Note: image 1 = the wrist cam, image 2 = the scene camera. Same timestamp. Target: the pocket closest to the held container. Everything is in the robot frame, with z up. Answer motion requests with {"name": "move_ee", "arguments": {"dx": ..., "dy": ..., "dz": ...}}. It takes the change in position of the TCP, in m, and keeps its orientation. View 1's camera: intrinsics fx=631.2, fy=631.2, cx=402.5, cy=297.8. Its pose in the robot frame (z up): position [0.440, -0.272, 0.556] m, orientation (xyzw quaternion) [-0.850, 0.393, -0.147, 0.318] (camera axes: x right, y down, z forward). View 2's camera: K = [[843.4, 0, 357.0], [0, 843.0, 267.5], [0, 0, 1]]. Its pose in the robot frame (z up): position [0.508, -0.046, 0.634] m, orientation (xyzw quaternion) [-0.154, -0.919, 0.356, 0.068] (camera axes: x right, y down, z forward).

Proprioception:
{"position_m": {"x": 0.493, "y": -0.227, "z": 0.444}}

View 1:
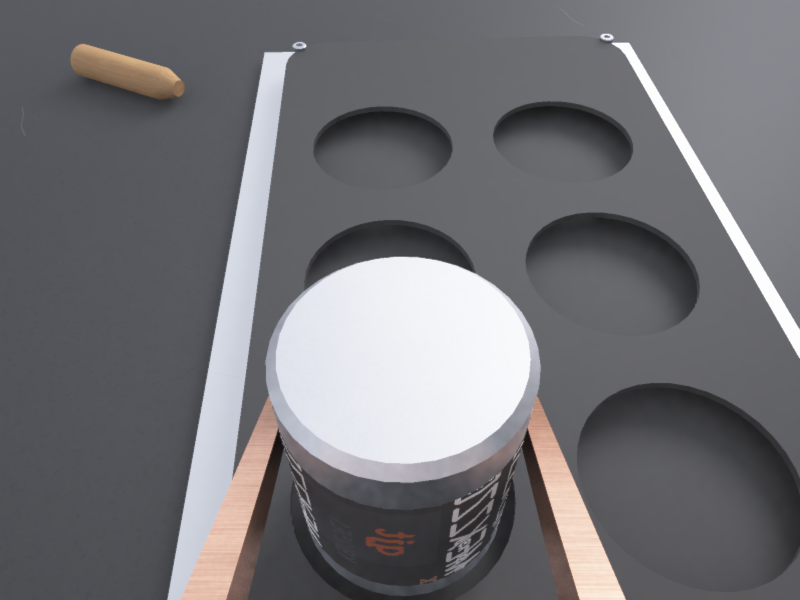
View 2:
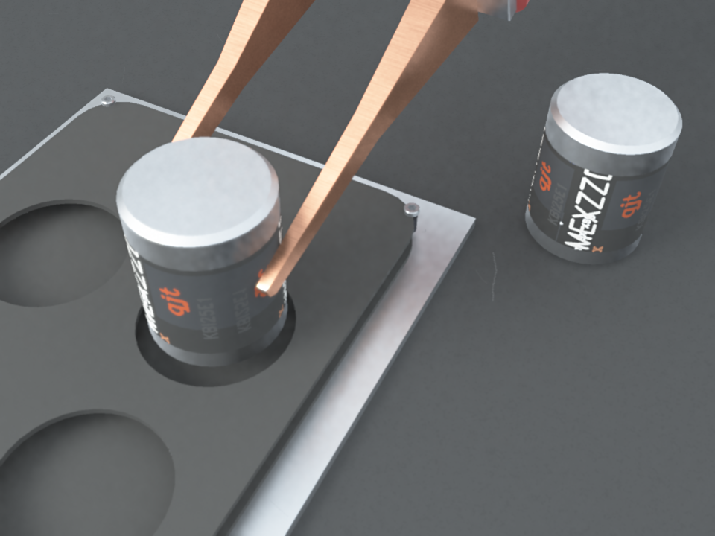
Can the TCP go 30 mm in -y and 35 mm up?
{"name": "move_ee", "arguments": {"dx": 0.000, "dy": -0.030, "dz": 0.035}}
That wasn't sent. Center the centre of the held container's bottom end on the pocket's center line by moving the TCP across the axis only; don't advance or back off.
{"name": "move_ee", "arguments": {"dx": 0.001, "dy": 0.001, "dz": 0.000}}
